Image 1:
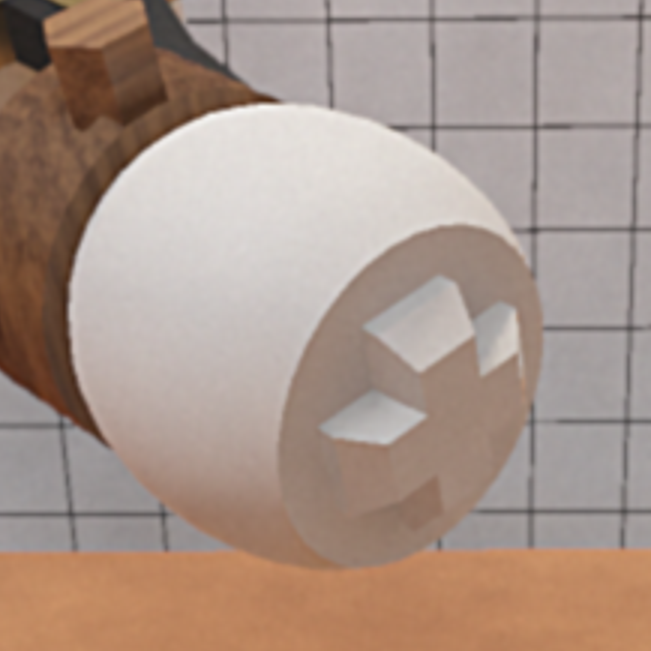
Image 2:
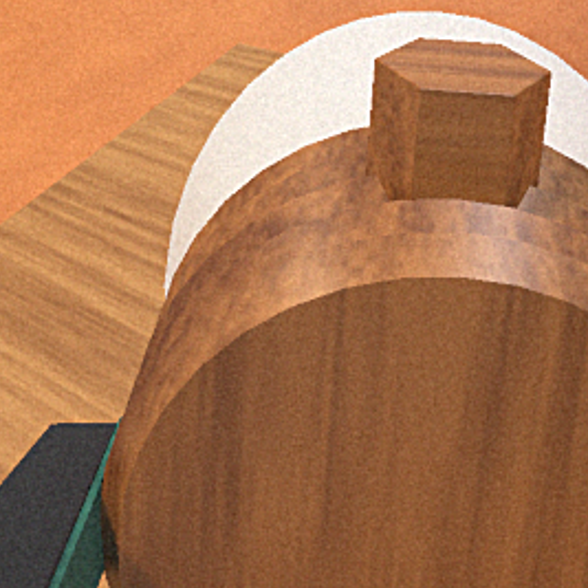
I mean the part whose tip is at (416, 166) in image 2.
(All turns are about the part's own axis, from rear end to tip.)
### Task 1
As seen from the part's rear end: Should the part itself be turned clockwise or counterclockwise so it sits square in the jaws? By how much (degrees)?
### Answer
counterclockwise, 5°
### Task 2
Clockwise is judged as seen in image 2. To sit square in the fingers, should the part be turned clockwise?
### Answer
no
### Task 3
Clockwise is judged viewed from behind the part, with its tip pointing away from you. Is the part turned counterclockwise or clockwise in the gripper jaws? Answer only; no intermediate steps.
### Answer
clockwise
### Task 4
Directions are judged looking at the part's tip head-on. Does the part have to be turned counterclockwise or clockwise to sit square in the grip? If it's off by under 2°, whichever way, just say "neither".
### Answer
clockwise
